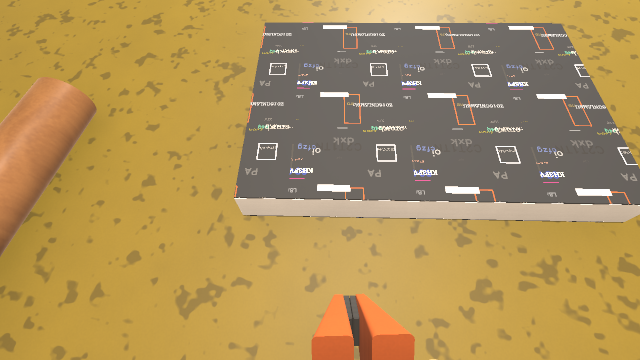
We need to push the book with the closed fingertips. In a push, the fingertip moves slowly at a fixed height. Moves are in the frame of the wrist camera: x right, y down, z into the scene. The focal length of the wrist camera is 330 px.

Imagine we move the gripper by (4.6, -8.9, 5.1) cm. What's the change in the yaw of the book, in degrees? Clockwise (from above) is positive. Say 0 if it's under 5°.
0

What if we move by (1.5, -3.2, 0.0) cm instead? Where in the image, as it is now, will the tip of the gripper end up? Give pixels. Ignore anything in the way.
(385, 228)
